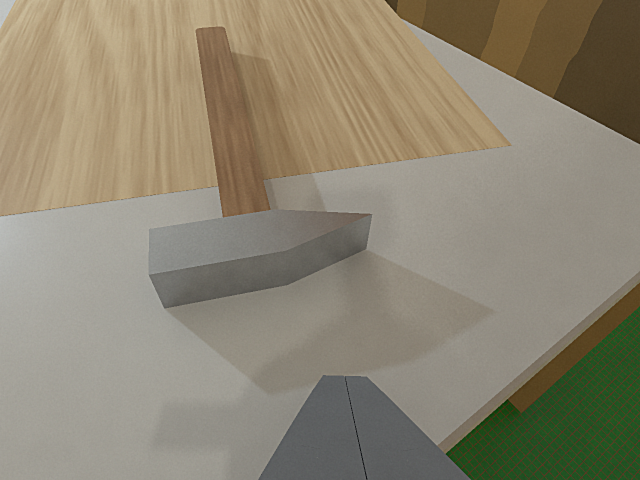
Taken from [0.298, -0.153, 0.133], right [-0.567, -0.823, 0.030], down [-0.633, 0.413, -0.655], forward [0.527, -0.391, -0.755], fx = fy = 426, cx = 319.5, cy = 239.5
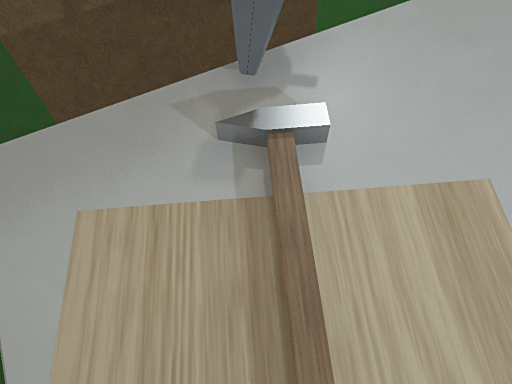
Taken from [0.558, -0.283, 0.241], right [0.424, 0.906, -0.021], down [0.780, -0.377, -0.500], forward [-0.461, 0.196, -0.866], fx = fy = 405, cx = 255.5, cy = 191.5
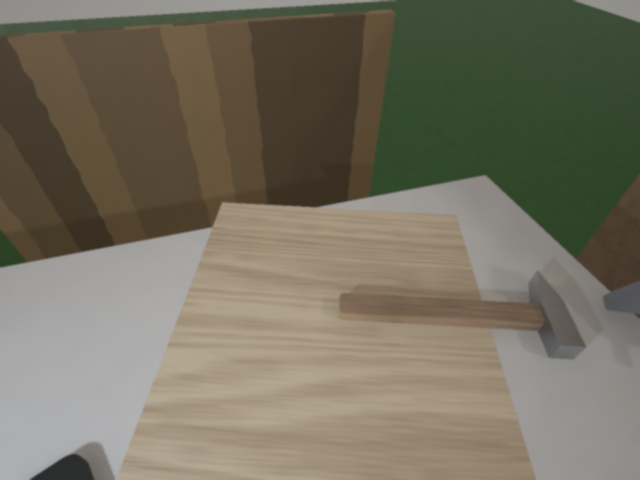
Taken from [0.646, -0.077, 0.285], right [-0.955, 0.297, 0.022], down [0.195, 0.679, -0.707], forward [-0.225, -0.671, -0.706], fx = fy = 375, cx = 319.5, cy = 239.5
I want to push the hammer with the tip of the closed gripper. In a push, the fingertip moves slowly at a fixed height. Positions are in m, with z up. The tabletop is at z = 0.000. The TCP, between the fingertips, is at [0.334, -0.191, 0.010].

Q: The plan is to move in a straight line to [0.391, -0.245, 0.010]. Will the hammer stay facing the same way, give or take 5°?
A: No.

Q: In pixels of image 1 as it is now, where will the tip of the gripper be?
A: [367, 201]

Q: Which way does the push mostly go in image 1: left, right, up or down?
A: up

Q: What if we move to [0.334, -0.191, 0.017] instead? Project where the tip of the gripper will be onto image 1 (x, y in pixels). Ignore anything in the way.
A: [345, 372]

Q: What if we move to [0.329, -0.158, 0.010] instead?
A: [253, 467]
